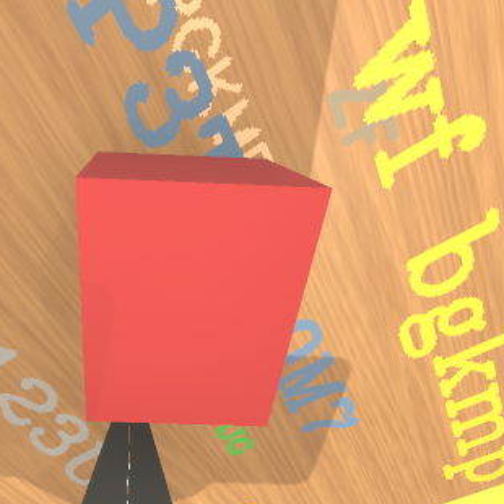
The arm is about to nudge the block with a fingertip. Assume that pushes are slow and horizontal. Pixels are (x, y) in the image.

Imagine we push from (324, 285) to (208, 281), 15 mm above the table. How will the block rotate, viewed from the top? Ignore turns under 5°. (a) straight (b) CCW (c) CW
a
